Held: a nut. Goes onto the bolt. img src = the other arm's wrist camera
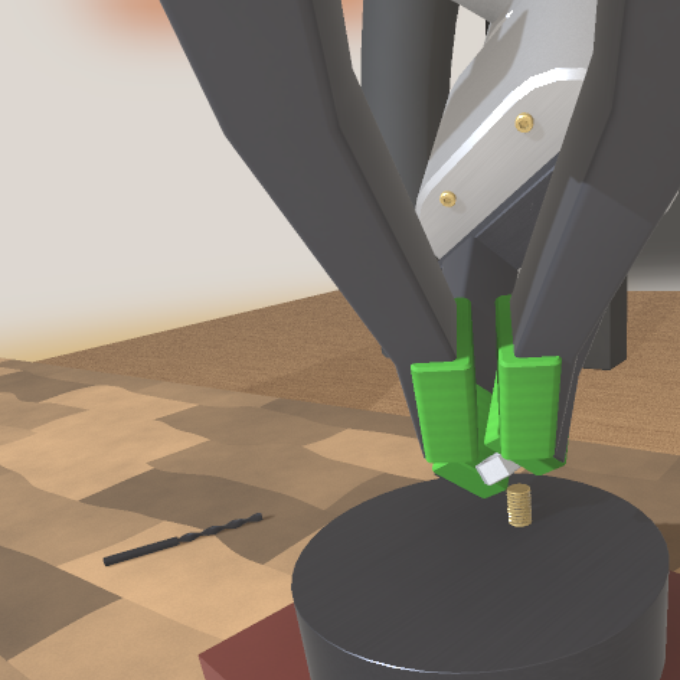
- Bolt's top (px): (518,488)
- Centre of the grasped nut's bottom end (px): (505,474)
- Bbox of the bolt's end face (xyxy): [506, 483, 530, 493]
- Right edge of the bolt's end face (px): (530,487)
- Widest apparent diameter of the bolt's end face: 24 px
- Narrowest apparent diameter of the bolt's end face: 10 px
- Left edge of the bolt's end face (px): (506,489)
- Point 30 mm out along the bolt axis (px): (511,368)
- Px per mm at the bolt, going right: 4.1
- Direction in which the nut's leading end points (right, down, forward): [0.51, 0.86, 0.07]
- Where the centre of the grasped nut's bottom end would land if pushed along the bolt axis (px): (506,498)

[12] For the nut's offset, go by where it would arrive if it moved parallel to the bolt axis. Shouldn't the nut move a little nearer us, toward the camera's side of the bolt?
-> No

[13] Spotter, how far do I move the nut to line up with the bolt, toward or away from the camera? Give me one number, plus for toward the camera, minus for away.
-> -5.4 mm

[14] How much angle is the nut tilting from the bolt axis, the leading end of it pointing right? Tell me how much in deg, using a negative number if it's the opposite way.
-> 27

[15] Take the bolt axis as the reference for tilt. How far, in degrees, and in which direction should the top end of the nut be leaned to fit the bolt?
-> 27° to the right

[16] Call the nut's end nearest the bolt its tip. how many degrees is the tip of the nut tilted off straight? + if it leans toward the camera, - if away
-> +16°

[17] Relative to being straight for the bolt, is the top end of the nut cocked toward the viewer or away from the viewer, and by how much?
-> Away from the viewer, 16°
